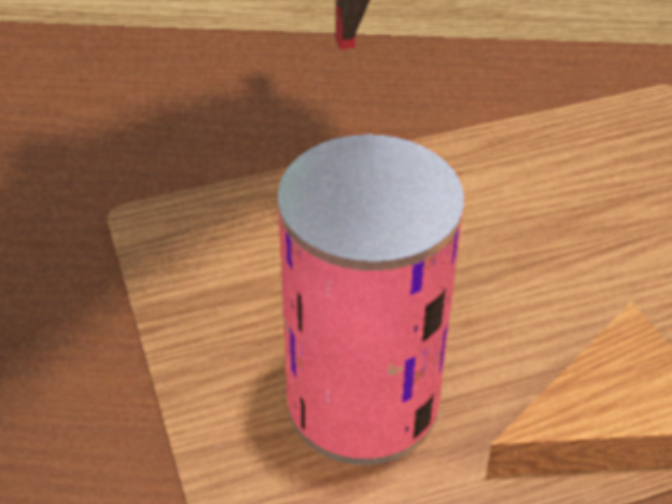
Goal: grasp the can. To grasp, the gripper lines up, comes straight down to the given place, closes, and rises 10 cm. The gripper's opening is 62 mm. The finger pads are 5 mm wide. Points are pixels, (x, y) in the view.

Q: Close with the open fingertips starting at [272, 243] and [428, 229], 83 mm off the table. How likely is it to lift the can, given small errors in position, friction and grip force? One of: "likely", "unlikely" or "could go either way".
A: could go either way
